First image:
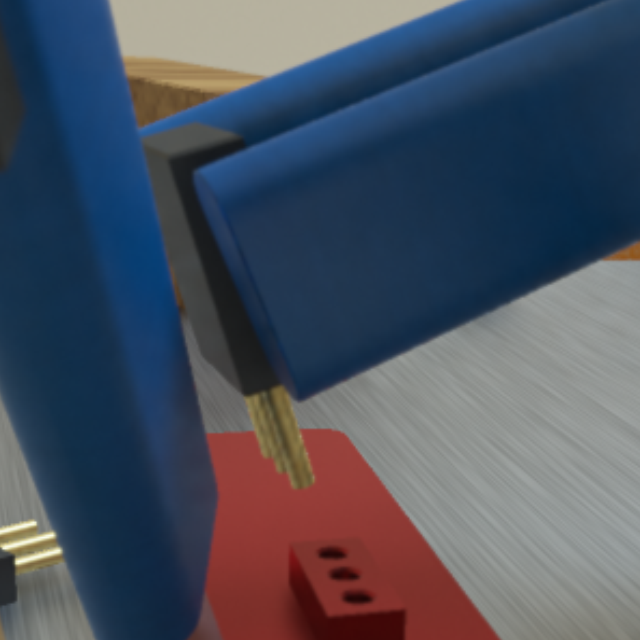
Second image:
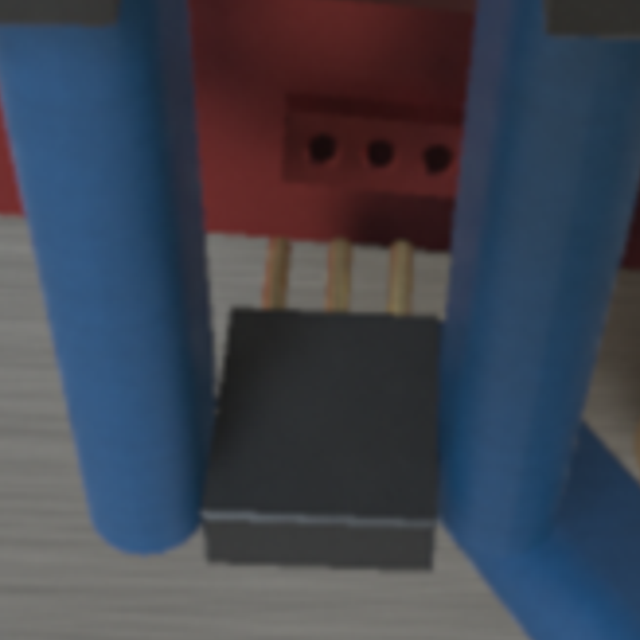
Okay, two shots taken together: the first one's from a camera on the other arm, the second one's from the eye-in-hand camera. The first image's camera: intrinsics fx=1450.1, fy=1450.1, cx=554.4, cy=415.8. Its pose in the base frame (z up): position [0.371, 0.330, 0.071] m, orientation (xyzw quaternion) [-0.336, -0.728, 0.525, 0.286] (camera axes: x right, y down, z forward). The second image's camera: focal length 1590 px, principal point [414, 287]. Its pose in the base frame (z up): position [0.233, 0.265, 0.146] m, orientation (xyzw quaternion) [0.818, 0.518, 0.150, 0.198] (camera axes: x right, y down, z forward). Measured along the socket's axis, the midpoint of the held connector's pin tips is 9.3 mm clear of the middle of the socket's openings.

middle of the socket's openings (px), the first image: [345, 574]
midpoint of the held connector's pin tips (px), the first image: [288, 468]
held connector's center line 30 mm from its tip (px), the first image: [183, 137]
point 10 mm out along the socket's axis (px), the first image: [347, 468]
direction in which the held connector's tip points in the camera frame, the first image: [0.22, 0.91, 0.36]
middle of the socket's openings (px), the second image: [380, 155]
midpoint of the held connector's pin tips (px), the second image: [340, 248]
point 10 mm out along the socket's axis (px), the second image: [383, 205]
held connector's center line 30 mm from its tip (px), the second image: [319, 545]
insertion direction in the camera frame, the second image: [-0.04, -0.48, 0.88]
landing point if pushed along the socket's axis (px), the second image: [340, 200]
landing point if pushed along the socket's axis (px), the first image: [287, 565]

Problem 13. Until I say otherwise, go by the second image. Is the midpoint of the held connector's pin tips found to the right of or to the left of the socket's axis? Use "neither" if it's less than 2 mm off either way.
left

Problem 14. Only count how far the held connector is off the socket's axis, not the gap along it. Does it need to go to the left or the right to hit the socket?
right

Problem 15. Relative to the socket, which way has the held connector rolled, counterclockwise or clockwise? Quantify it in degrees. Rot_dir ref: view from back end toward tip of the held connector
counterclockwise, 5 degrees

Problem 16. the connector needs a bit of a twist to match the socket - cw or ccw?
cw

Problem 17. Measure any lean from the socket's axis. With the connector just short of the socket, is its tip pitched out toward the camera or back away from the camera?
Out toward the camera

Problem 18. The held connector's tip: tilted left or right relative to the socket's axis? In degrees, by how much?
right, 3 degrees

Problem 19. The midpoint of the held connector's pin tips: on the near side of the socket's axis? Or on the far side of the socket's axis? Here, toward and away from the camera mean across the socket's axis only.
far side
